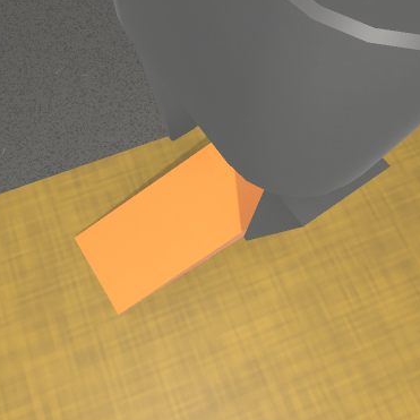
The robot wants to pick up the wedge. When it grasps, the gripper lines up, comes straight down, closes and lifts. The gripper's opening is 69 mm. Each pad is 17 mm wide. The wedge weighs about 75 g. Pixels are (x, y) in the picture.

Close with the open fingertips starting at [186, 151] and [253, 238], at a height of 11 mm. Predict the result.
It's held firmly, and lifts cleanly.
